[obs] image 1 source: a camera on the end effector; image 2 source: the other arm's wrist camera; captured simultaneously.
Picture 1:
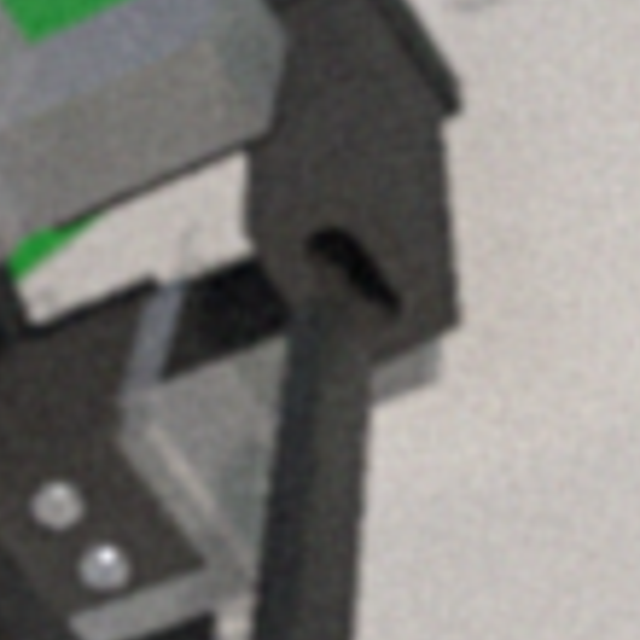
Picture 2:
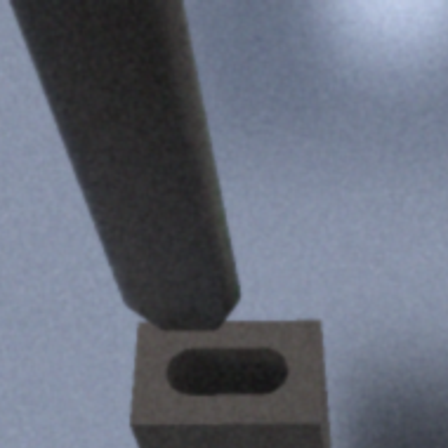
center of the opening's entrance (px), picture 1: (352, 280)
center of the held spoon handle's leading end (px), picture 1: (334, 323)
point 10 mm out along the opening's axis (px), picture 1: (353, 352)
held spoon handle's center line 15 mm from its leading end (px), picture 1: (321, 450)
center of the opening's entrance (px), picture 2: (227, 371)
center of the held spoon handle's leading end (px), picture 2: (188, 320)
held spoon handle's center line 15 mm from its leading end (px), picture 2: (157, 210)
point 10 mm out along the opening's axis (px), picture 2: (212, 305)
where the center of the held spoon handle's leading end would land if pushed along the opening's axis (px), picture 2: (203, 375)
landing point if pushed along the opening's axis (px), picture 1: (334, 262)
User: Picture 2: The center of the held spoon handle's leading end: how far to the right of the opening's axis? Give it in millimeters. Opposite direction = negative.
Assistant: -2
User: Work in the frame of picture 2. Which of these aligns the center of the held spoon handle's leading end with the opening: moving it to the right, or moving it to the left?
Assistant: right
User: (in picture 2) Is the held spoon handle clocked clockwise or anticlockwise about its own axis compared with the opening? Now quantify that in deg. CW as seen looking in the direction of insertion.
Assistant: 1.4° clockwise
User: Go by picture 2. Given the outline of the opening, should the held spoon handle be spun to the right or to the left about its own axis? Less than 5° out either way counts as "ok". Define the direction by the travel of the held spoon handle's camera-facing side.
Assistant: ok
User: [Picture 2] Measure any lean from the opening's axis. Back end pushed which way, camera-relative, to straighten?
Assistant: Away from the camera.
